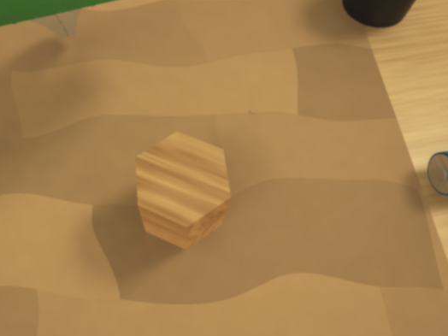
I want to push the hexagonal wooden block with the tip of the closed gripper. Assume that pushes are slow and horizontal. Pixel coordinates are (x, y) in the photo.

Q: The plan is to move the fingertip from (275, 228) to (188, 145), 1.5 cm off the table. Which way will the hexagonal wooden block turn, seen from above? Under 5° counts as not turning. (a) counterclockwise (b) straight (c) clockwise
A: a
